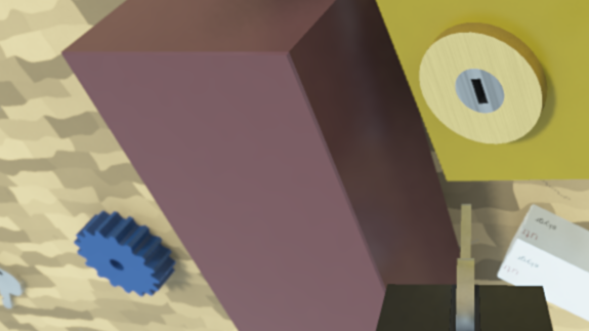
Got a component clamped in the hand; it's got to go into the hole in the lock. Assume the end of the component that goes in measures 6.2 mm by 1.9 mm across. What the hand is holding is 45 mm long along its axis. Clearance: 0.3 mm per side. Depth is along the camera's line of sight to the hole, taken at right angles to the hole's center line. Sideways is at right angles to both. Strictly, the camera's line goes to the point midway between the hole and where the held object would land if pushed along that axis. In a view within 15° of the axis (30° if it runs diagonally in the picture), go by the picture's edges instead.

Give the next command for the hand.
Swing the component's tail end 16° left and 11° to the far side, pivoting on its tip. Twist it 18° counterclockwise, as seen from its tail end. Shift the component 9.6 mm left and 0.7 mm to the near side. Then slide it straight in.
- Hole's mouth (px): [479, 91]
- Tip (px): [466, 207]
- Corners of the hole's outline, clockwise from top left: [470, 79], [480, 78], [488, 103], [478, 103]
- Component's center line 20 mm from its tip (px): [465, 276]
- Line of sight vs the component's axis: 40°
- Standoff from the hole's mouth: 33.7 mm
